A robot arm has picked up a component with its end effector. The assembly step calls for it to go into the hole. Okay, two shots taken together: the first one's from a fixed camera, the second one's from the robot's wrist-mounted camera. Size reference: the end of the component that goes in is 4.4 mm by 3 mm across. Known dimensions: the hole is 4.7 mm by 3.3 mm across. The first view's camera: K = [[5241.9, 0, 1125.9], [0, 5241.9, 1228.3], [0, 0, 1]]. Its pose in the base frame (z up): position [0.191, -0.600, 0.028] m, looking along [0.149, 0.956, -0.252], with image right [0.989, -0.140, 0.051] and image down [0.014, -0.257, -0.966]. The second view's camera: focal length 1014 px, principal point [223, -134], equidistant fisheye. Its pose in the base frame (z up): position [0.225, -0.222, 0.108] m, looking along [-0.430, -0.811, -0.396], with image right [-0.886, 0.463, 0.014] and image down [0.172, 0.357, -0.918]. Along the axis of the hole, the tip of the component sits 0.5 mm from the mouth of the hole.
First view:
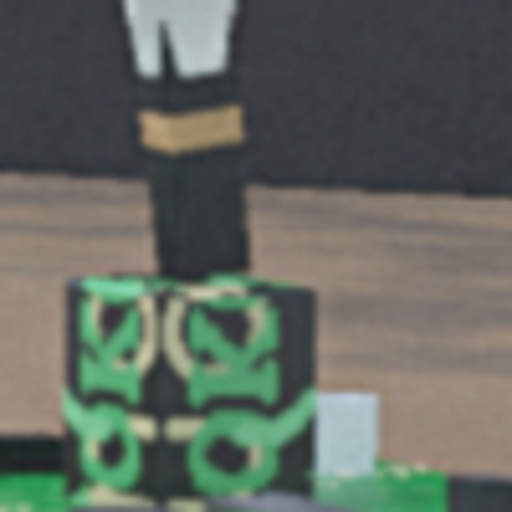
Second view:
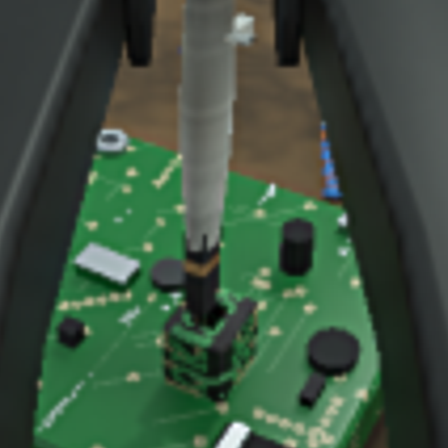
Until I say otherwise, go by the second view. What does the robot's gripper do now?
Tilt the component's upper end 9 deg closer to the camera, pivoting on its bottom. Shift the component 1.3 mm right and 0.9 mm closer to the camera. Then guide it straight in.
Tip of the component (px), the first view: [204, 274]
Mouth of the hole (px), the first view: [191, 281]
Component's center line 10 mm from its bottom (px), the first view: [188, 90]
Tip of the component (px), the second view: [200, 306]
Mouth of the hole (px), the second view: [210, 313]
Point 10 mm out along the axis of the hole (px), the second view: [211, 264]
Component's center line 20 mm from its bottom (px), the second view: [204, 186]
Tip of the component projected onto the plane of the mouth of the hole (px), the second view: [200, 308]
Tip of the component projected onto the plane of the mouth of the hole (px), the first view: [204, 284]
